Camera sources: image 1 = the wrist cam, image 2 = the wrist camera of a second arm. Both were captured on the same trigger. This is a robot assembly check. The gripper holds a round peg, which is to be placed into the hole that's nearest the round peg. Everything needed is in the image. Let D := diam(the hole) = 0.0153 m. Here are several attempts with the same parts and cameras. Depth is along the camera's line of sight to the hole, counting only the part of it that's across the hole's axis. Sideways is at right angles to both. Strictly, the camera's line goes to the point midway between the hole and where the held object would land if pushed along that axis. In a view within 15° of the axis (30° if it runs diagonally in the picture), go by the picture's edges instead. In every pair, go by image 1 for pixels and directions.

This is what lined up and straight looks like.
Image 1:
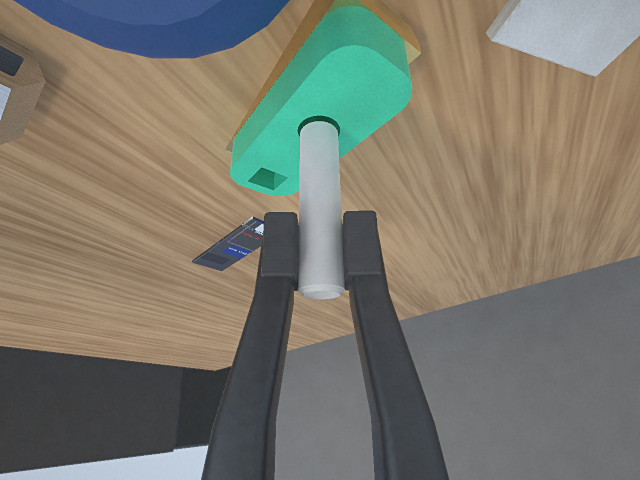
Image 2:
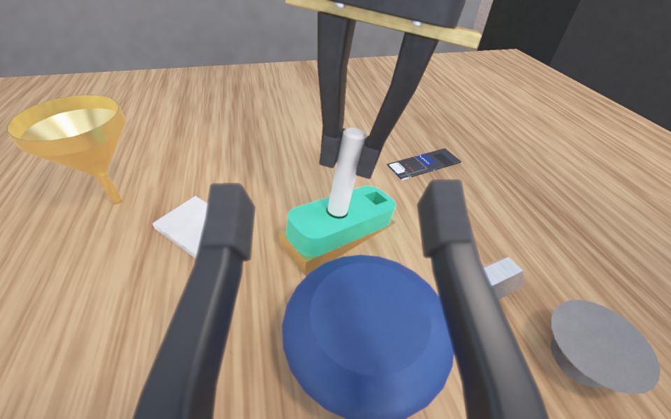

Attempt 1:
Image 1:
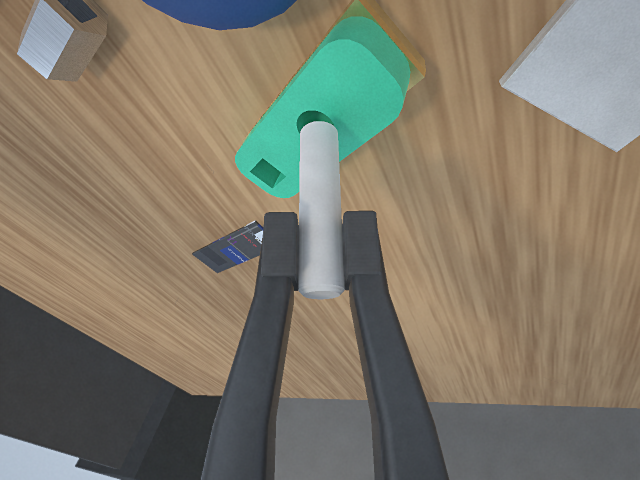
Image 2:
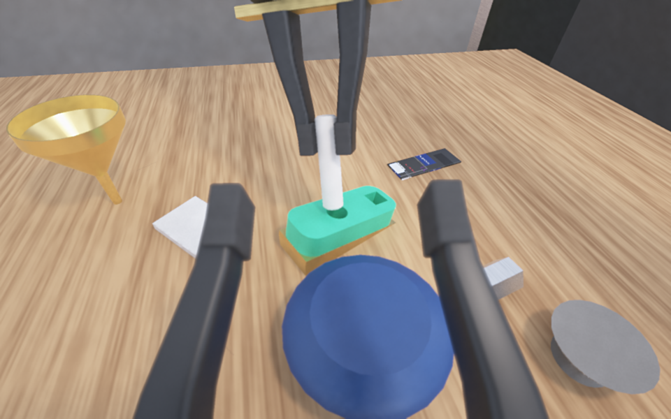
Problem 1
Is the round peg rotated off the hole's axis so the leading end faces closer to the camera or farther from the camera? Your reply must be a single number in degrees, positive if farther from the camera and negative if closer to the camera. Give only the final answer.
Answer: -5

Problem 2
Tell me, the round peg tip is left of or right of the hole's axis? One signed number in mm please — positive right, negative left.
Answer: 1.5

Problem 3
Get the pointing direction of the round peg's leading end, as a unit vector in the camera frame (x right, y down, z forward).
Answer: [-0.01, -0.92, 0.39]
